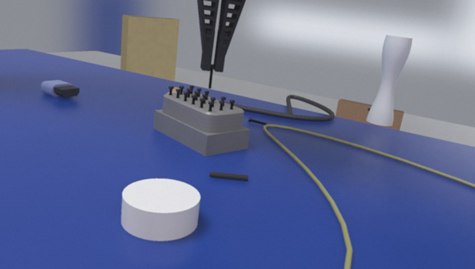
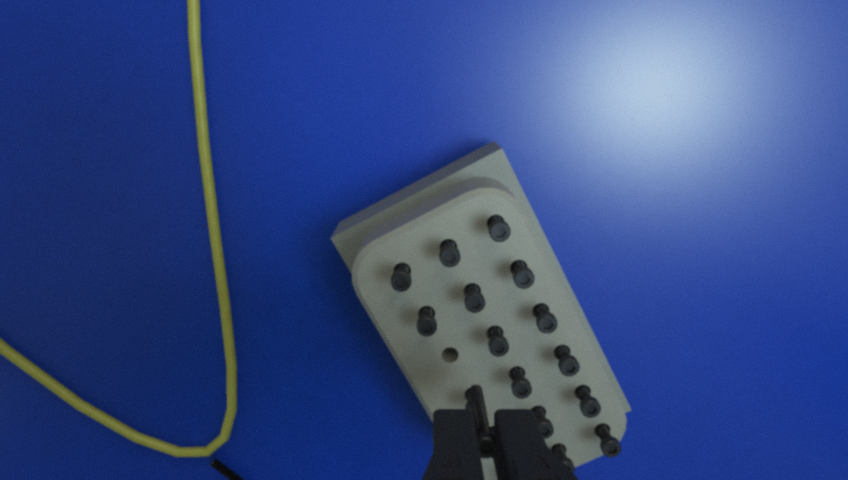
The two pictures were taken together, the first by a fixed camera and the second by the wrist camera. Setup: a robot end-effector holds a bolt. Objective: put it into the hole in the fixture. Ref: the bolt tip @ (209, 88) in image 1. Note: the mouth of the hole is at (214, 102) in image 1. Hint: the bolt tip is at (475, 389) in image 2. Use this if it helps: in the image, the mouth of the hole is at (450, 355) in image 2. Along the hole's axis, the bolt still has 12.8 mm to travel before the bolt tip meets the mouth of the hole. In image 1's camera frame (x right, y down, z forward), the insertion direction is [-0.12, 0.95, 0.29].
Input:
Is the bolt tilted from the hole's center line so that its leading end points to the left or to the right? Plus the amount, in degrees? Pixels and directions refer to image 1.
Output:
0 deg
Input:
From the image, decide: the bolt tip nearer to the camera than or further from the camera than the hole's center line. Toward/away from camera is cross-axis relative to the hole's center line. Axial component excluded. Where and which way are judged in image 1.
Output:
Further
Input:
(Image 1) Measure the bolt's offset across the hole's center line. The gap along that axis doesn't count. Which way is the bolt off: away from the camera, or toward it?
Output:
away
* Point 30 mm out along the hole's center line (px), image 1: (217, 70)
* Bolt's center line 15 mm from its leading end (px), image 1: (211, 72)
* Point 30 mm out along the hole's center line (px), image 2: (456, 423)
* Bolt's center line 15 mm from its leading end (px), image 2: (482, 427)
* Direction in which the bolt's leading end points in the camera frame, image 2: [0.00, -0.26, 0.97]
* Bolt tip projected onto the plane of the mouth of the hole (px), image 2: (471, 363)
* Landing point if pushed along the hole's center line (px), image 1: (208, 101)
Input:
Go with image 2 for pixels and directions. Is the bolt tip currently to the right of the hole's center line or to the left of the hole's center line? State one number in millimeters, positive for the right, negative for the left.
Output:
5
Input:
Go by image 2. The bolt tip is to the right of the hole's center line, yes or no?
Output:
Yes
